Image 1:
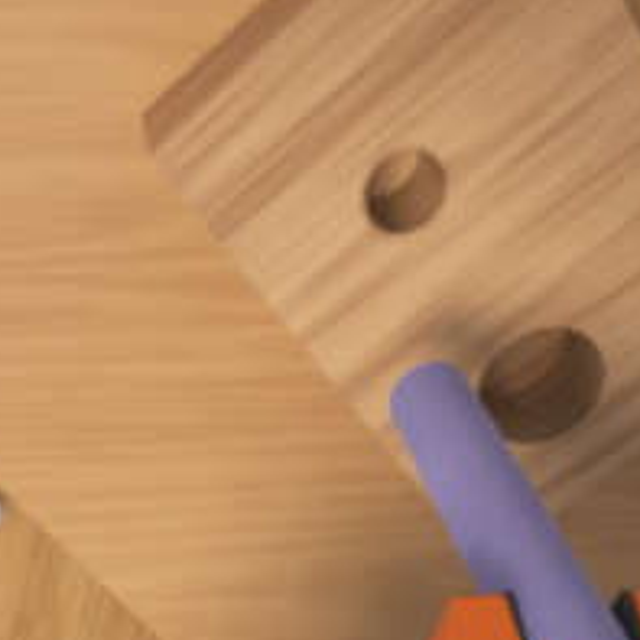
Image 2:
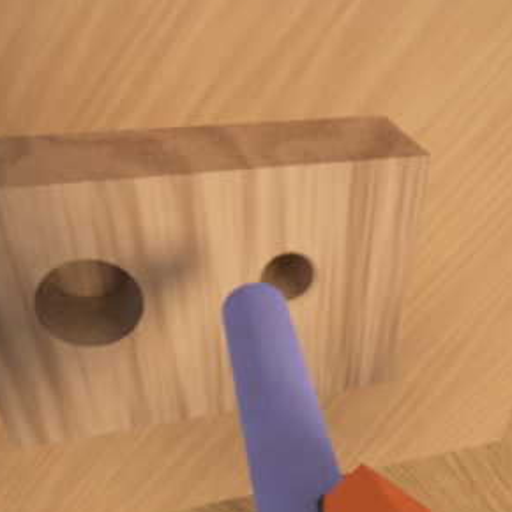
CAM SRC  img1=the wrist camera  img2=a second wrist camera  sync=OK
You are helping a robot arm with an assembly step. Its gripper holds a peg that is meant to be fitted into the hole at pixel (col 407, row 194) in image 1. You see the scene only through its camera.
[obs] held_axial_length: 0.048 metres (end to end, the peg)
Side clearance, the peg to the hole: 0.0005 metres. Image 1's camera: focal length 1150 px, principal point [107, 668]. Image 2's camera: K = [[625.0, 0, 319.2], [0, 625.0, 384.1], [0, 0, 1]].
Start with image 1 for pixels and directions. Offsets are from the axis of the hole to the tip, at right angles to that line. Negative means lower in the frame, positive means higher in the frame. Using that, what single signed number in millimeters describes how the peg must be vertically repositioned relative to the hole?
+15 mm

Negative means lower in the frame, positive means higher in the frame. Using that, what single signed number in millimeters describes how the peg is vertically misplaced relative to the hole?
-15 mm

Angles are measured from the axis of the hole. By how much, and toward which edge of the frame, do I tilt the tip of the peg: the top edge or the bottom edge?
5° toward the bottom edge

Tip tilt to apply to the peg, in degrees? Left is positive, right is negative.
-3°
